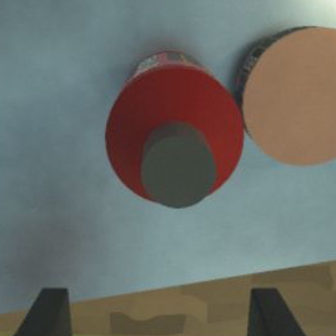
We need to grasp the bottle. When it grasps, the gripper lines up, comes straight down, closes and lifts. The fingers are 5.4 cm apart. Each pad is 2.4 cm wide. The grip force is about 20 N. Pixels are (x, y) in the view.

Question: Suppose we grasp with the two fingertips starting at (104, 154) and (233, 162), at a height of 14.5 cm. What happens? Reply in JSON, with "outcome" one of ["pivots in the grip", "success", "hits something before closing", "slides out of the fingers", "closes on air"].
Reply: {"outcome": "success"}
